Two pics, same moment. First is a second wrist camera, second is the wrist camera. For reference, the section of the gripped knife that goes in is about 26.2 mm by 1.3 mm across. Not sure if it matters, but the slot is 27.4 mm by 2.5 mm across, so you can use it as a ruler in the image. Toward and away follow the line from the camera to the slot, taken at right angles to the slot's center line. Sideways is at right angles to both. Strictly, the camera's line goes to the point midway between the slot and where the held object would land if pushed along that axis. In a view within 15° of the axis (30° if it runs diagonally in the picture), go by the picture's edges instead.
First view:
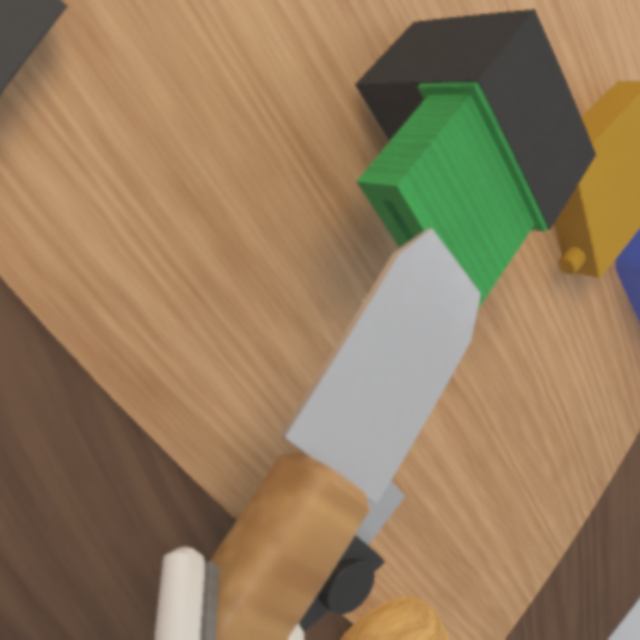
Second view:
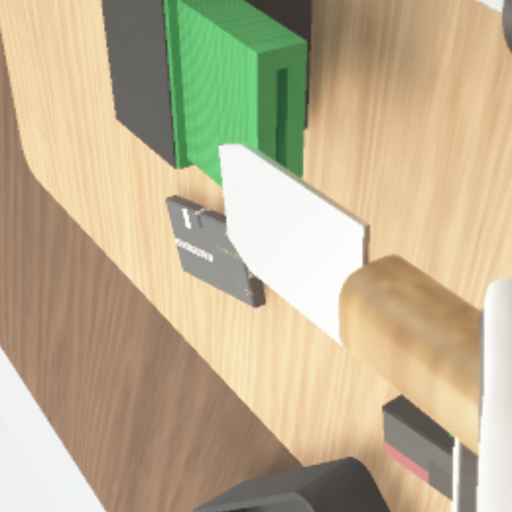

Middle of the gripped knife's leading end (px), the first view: [456, 262]
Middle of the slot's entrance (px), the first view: [418, 250]
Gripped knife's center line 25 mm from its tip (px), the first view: [384, 385]
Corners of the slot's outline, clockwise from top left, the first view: [381, 199], [391, 200], [450, 297], [441, 295]
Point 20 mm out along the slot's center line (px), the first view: [358, 328]
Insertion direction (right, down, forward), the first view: [0.61, -0.71, 0.36]
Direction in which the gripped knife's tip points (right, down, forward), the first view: [0.53, -0.78, 0.33]
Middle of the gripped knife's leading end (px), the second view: [225, 192]
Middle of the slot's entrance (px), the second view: [281, 134]
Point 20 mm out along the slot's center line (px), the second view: [346, 182]
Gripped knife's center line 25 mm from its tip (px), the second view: [304, 251]
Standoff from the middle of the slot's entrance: 4.7 mm
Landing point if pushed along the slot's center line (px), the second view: [210, 180]
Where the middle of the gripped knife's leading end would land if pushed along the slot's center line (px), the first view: [469, 242]
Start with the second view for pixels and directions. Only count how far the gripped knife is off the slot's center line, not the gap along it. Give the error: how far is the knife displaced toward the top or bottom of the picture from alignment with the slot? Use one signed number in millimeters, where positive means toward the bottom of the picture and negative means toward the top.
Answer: +15.3 mm
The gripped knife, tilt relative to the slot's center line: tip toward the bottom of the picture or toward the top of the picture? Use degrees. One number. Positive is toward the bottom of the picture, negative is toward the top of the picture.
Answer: 3
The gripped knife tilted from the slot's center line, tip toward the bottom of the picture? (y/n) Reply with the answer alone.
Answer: Yes
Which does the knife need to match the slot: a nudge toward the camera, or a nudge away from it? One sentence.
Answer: It needs a nudge away from the camera.
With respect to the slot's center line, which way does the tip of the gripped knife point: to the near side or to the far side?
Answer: Far side
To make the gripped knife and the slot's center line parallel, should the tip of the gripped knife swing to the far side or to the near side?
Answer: Near side
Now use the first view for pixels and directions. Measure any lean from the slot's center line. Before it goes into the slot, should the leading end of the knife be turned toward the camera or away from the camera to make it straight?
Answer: away
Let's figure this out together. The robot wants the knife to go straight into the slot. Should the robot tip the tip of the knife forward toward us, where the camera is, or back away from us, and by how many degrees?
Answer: Back away from us, 3 degrees.
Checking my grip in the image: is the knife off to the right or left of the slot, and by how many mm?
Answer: Right, 6.8 mm
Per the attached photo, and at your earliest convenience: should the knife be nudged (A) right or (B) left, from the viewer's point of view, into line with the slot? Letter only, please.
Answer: B
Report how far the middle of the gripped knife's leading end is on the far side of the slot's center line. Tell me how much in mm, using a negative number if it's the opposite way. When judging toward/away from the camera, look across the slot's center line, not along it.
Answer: -15.3
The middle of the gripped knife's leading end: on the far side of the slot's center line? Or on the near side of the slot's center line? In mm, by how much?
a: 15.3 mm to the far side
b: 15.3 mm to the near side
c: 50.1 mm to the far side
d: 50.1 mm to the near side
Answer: b
